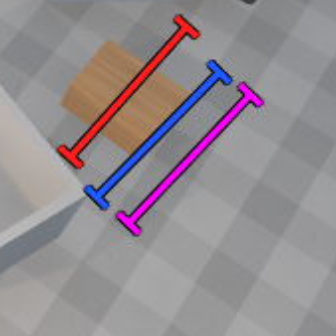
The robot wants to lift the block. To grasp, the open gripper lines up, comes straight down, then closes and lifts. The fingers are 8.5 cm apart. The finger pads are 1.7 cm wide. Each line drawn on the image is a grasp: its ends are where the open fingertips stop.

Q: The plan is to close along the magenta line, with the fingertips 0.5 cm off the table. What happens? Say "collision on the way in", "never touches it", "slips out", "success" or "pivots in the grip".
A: never touches it
